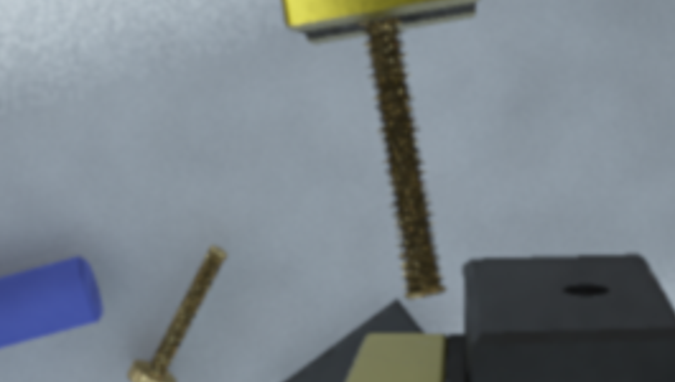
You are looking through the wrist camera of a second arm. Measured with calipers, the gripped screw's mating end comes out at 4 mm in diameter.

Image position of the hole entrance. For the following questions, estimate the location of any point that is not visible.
(586, 290)

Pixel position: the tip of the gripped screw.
(425, 295)

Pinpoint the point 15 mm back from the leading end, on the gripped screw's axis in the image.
(398, 127)

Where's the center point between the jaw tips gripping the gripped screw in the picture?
(389, 21)

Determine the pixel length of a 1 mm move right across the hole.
10.7

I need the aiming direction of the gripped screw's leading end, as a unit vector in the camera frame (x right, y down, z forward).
[0.16, 0.98, 0.15]

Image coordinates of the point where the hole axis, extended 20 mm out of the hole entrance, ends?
(587, 74)

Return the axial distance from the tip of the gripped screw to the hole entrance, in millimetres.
2

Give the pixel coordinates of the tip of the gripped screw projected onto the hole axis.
(586, 271)

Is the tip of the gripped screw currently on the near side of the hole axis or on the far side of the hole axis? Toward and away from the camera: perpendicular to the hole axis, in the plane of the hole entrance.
near side

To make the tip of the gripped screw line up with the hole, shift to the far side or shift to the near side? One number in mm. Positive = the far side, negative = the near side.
+8

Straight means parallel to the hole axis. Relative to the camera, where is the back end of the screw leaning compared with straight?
Away from the camera

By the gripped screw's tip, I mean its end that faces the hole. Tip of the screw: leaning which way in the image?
Right
